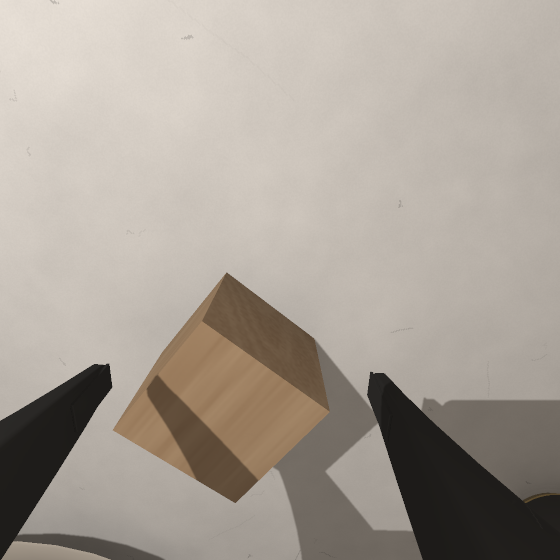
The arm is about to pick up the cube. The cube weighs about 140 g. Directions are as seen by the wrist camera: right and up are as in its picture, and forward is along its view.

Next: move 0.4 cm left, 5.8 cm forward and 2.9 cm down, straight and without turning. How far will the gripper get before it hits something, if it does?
About 2.6 cm
